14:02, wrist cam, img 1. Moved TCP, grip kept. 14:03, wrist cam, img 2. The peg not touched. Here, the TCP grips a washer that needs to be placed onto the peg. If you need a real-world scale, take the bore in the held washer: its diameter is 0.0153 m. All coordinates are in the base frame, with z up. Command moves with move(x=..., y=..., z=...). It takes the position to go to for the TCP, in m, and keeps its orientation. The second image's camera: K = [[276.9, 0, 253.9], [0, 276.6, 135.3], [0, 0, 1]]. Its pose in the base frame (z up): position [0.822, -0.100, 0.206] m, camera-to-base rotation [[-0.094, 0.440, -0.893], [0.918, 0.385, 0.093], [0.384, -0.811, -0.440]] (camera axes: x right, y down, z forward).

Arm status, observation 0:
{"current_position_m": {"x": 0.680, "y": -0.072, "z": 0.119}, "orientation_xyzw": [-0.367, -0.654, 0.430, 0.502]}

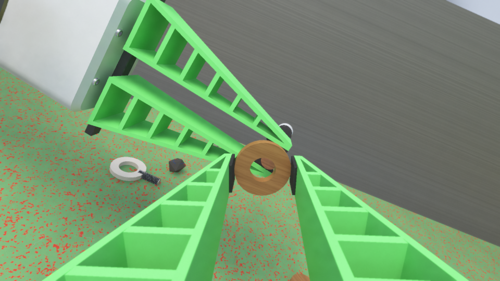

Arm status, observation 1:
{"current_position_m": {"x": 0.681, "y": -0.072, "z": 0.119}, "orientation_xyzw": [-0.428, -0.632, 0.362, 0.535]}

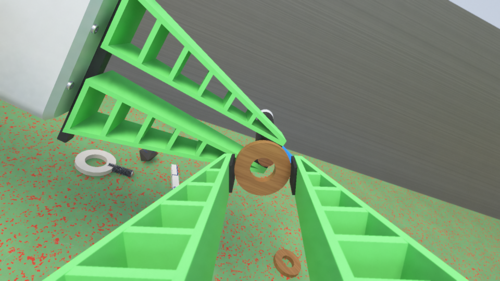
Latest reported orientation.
[-0.428, -0.632, 0.362, 0.535]
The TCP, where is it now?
{"x": 0.681, "y": -0.072, "z": 0.119}
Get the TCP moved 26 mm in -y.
move(x=0.681, y=-0.098, z=0.119)
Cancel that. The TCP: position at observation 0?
{"x": 0.680, "y": -0.072, "z": 0.119}
